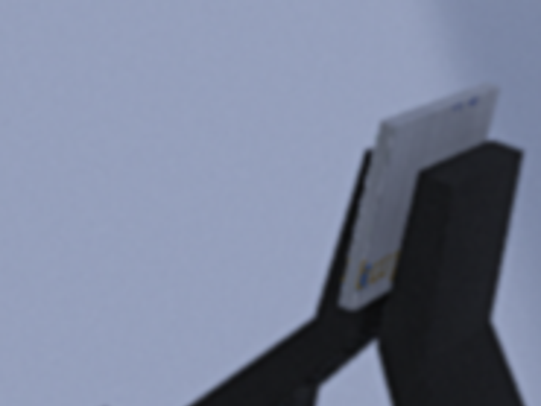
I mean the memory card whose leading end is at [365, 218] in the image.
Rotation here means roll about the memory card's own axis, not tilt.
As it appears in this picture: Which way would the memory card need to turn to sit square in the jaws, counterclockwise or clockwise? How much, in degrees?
0°
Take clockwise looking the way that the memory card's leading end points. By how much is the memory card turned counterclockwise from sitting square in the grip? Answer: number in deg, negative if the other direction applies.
0
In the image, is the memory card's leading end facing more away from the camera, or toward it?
Toward
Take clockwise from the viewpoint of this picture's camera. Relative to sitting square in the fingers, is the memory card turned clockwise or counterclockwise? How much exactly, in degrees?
0°
